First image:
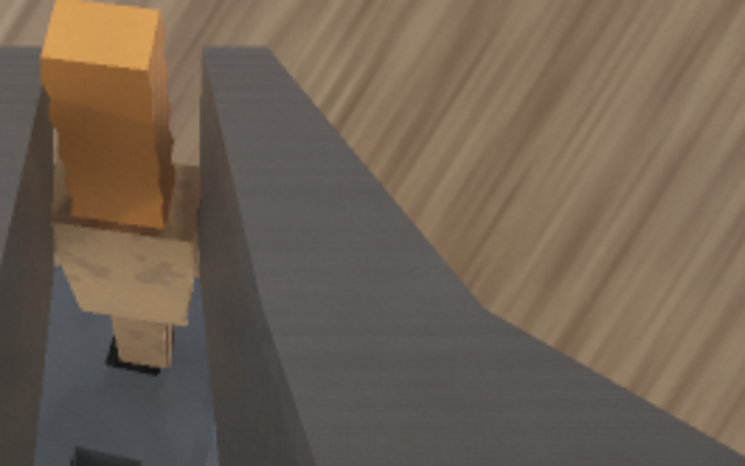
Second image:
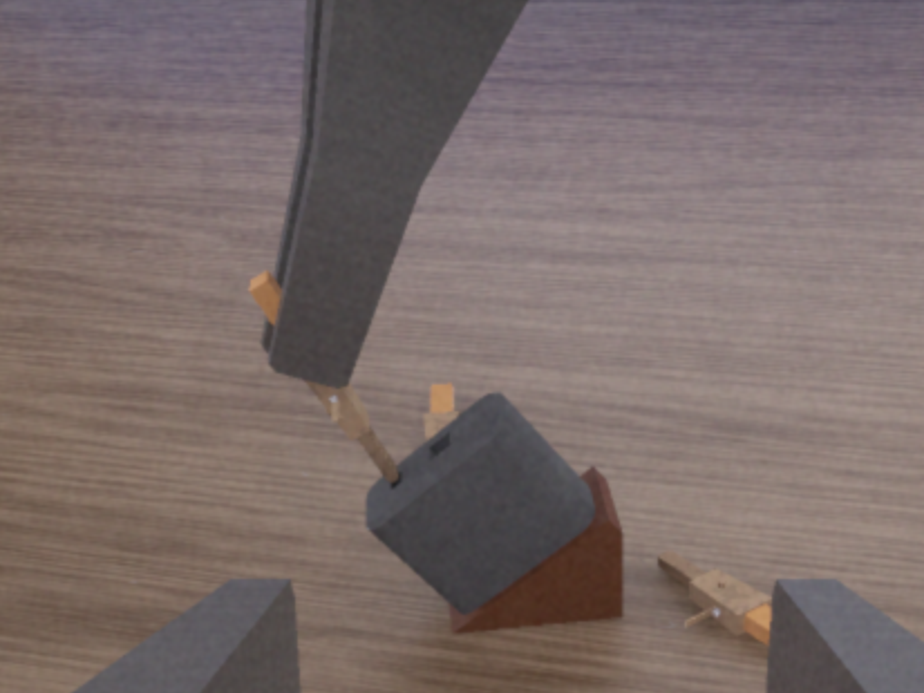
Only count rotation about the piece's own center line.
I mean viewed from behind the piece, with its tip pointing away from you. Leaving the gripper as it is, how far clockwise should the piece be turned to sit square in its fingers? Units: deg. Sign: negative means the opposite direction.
-11

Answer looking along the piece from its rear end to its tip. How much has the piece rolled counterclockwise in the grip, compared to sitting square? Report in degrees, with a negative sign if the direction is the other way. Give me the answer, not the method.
-11

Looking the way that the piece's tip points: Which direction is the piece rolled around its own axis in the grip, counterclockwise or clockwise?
clockwise
